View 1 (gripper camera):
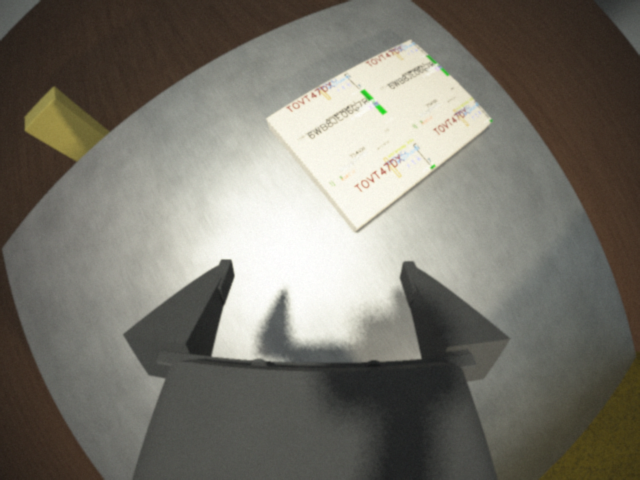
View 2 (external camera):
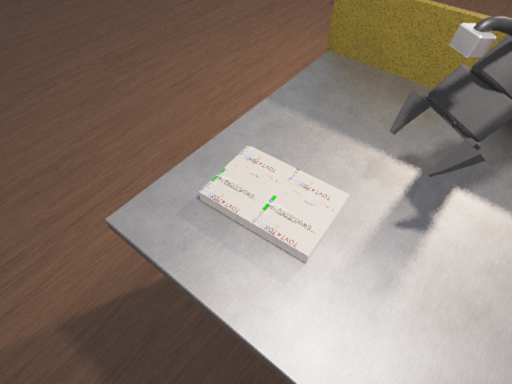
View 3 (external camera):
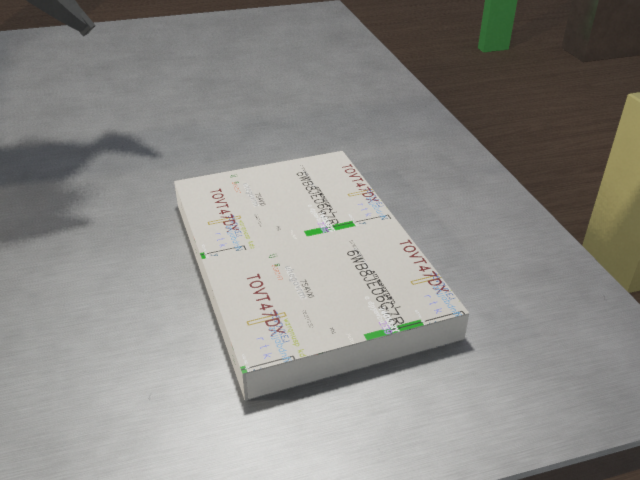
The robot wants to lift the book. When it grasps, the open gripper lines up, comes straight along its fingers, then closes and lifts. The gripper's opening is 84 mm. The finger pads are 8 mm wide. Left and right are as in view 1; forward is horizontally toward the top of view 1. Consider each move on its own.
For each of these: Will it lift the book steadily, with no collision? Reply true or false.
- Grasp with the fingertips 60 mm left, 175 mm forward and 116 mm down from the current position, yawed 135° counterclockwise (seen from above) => false
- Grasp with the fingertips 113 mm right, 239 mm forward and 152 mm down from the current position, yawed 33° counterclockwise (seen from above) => false
